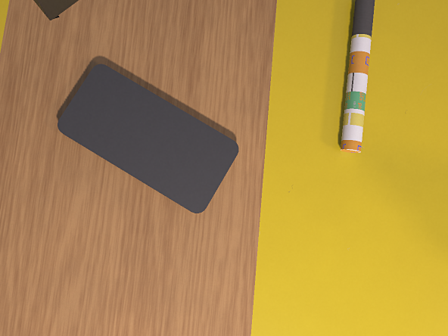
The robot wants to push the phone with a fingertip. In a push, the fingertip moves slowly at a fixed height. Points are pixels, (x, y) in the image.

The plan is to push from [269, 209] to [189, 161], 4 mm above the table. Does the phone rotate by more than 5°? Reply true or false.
false
